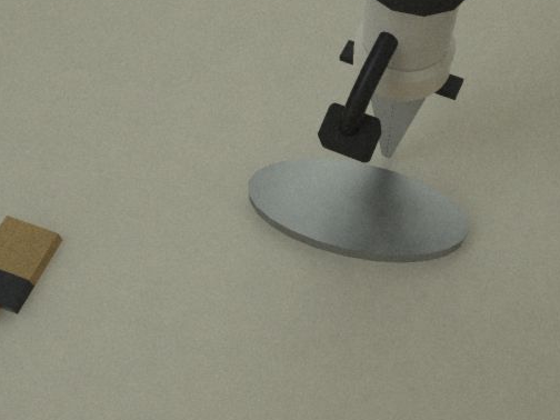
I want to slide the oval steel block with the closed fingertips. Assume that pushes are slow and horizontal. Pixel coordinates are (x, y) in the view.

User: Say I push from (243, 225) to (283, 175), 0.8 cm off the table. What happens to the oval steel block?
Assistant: It slides, and turns clockwise by about 20° (seen from above).
